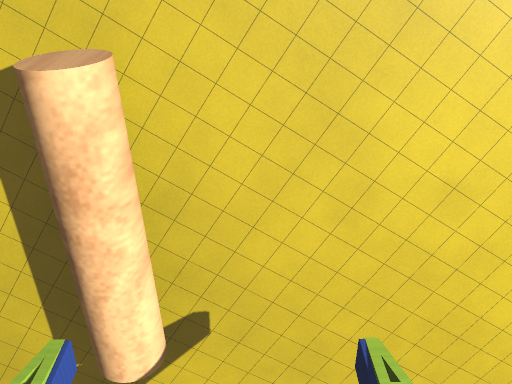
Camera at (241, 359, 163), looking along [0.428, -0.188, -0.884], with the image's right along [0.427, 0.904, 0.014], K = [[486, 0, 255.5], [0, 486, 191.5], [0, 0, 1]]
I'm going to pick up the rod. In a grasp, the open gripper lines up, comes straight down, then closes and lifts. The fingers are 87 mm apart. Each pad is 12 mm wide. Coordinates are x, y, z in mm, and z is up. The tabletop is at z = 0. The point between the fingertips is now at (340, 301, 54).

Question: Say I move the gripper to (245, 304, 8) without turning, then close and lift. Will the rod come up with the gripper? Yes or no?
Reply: No

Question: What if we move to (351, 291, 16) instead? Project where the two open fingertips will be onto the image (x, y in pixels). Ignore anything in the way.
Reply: (101, 307) and (324, 306)
